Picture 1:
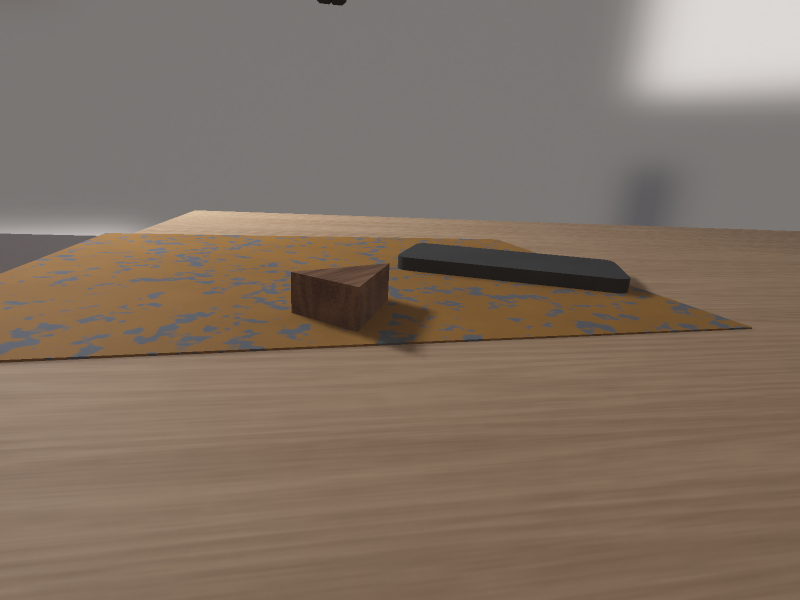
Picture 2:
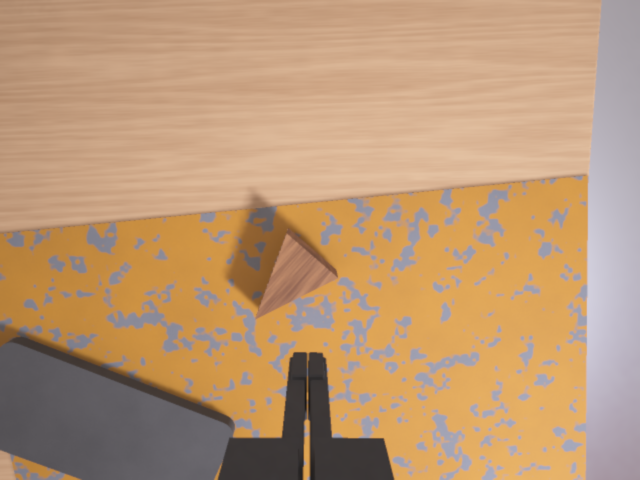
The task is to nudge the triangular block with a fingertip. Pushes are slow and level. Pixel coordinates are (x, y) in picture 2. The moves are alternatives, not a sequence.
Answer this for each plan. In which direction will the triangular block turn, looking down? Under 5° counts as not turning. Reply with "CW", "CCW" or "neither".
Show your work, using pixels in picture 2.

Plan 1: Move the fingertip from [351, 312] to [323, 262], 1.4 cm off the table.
Center of mass: [293, 273]
Looking along the push, its line passes 1.9 cm right of the center of mass.
Pushing on the right turns it counterclockwise.
Answer: CCW

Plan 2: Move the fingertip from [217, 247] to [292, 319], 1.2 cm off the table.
Center of mass: [293, 273]
Looking along the push, its line passes 2.0 cm right of the center of mass.
Pushing on the right turns it counterclockwise.
Answer: CCW
